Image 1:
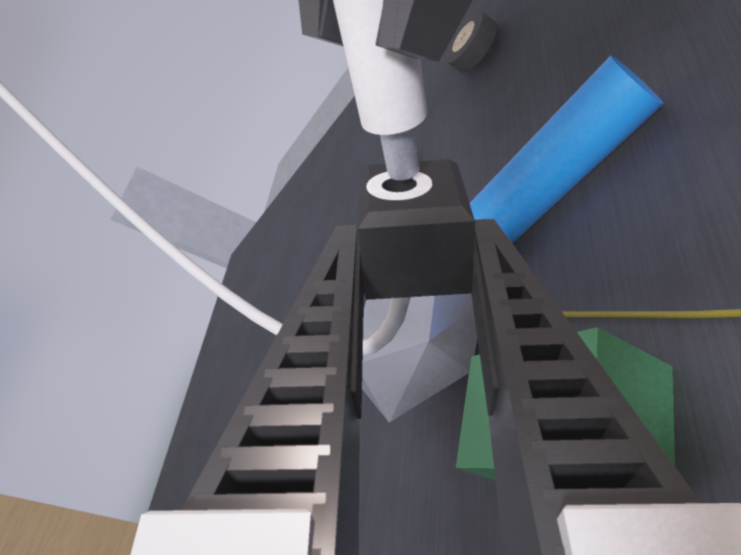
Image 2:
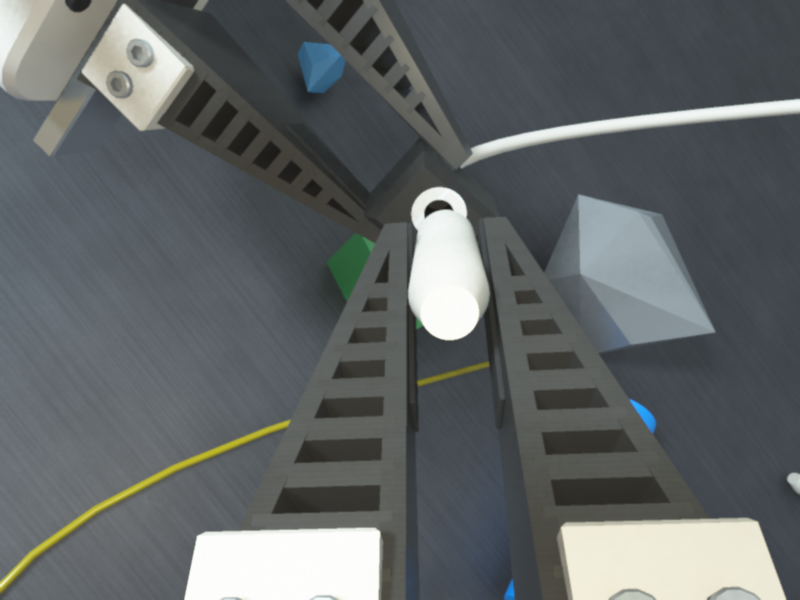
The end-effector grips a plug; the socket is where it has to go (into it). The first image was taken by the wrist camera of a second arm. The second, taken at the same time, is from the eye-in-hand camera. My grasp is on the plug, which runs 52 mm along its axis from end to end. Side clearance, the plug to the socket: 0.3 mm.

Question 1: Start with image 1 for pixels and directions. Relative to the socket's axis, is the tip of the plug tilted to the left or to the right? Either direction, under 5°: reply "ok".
Right
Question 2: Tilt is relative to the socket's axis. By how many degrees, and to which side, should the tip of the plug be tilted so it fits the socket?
7° to the left
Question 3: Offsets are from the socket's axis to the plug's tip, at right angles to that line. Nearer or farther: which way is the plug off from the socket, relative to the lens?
Farther
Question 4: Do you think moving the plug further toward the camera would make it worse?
No
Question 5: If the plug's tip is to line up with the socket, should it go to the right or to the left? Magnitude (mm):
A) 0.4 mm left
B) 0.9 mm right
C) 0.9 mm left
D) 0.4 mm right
C
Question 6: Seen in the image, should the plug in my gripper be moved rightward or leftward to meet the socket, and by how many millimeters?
Leftward, 0.9 mm
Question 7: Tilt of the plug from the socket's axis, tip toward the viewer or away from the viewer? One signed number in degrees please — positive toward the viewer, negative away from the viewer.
-8
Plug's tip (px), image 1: (404, 174)
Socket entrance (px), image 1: (399, 184)
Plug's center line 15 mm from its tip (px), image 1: (389, 93)
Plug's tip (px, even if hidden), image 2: (445, 226)
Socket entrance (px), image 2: (438, 213)
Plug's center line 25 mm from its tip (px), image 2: (446, 257)
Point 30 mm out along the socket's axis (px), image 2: (443, 281)
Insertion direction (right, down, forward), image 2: [0.04, -0.48, 0.88]
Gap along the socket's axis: 0.5 mm
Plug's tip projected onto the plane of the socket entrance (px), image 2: (445, 225)
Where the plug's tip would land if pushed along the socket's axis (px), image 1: (404, 177)
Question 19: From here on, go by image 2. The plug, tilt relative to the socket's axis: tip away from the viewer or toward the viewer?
Away
